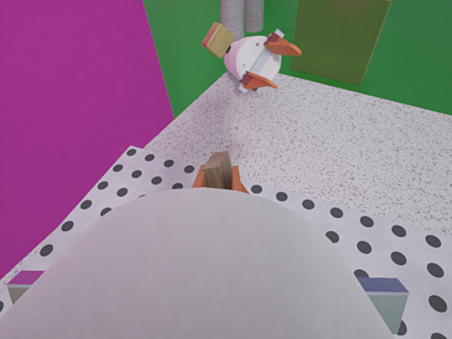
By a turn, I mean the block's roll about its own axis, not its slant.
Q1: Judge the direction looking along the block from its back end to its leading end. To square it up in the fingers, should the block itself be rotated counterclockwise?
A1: No

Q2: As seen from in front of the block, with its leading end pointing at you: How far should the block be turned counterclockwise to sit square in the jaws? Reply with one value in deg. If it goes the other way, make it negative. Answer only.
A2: +13
